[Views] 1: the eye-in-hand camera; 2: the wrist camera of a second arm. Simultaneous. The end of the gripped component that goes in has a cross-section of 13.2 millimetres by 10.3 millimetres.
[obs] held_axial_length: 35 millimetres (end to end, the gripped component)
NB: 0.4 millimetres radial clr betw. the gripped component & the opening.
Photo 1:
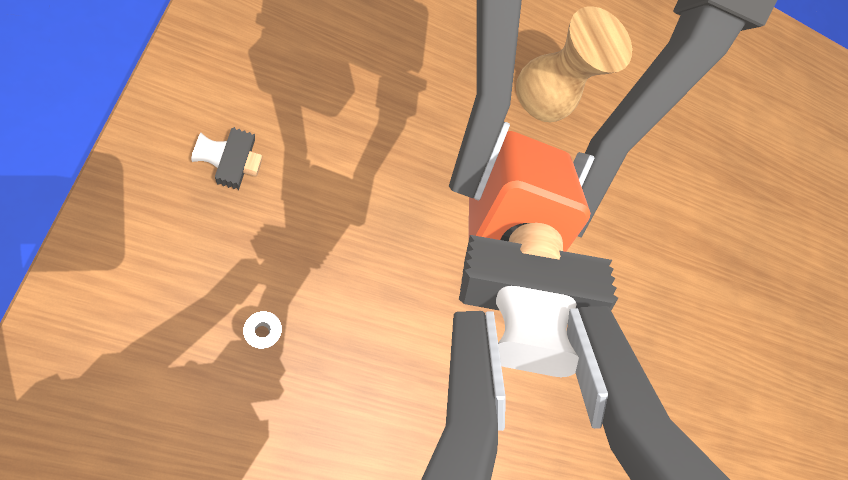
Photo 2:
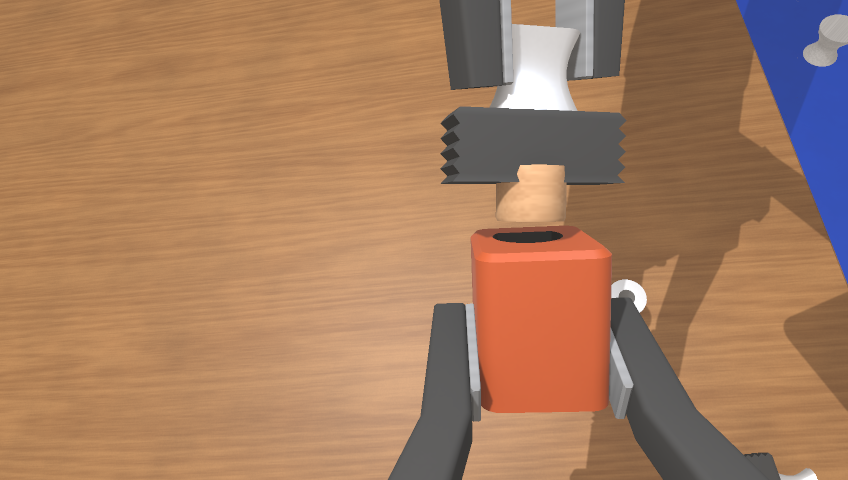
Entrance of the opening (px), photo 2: (527, 235)

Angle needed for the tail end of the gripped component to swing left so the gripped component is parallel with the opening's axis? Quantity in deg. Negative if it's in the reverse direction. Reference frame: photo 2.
+1

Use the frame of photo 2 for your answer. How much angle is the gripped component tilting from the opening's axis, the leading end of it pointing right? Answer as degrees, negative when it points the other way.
-1
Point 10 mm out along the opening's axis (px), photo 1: (529, 269)

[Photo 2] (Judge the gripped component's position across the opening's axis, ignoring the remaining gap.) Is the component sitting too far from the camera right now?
No
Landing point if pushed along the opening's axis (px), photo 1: (533, 232)
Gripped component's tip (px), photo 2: (530, 220)
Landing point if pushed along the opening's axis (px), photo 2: (530, 239)
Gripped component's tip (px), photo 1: (535, 241)
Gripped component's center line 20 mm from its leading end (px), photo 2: (531, 115)

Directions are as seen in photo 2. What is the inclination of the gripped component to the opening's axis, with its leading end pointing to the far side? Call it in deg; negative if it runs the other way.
-8

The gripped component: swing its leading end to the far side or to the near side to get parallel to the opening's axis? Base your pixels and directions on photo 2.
Far side
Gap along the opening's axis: 4 mm
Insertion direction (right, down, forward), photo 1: [0.08, -0.60, 0.80]
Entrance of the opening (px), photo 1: (526, 244)

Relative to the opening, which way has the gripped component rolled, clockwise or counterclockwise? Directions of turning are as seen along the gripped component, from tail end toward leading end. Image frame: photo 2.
Counterclockwise

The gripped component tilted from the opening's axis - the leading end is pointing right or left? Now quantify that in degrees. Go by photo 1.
6° right
